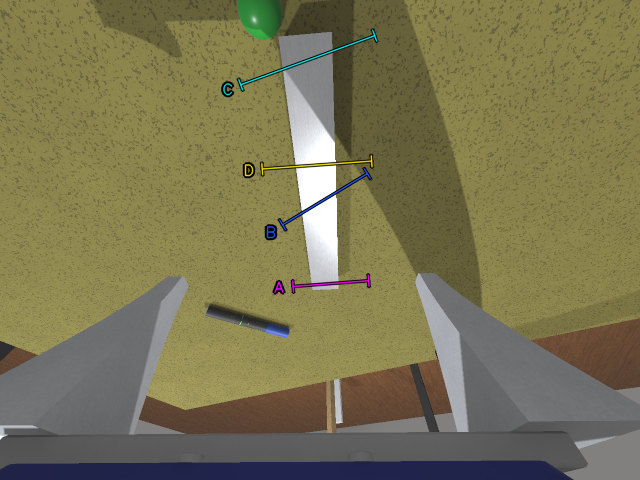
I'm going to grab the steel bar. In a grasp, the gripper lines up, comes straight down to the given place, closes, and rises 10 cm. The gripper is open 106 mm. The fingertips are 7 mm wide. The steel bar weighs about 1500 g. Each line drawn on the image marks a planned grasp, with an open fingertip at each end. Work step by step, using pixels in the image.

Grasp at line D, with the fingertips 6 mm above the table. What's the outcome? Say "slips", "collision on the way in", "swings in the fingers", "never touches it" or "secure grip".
Open fingertips: [262, 169] and [371, 161]
Way in: clear.
The fingers overlap it by 14 mm from their tips.
Width at the pads: 35 mm
Once gripped, the pads press on it head-on.
Weight: about 1500 g
Center of mass: [318, 201], 37 mm horizontally from the middle of where it's gripped
That's more twist than the pads can resist.
Answer: swings in the fingers
